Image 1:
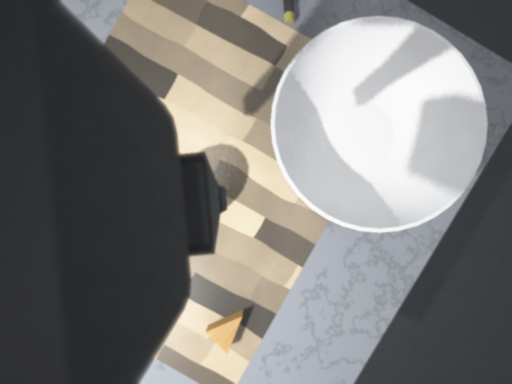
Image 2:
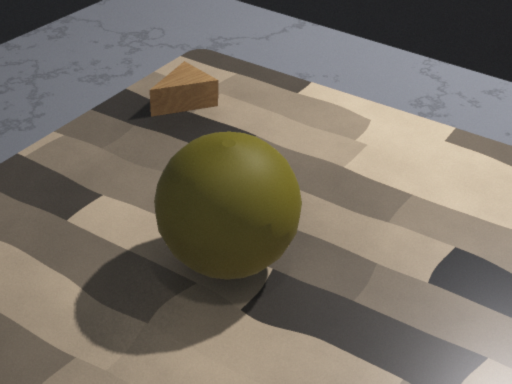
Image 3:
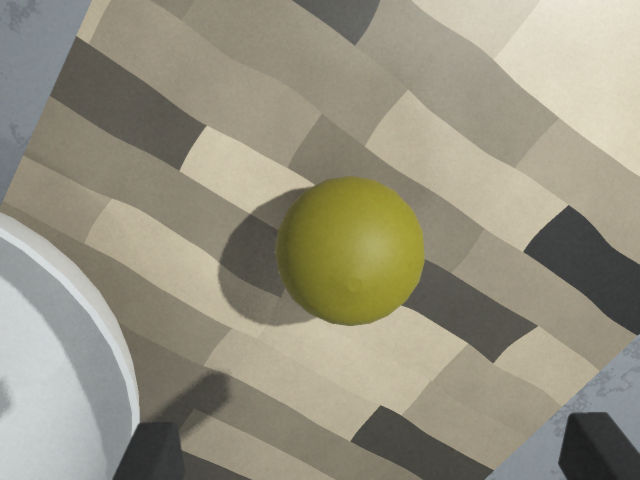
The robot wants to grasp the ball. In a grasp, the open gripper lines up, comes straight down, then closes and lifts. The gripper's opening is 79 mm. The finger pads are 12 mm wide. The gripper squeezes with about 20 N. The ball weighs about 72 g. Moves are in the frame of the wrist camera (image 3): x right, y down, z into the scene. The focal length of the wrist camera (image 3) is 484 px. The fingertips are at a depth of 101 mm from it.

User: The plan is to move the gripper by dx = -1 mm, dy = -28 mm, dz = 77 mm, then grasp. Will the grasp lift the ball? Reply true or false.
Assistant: false

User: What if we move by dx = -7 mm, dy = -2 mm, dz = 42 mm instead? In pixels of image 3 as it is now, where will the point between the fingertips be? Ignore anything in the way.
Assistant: (332, 375)

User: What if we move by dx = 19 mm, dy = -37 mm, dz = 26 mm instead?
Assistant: (434, 262)

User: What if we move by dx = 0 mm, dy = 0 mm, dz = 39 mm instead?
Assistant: (356, 386)
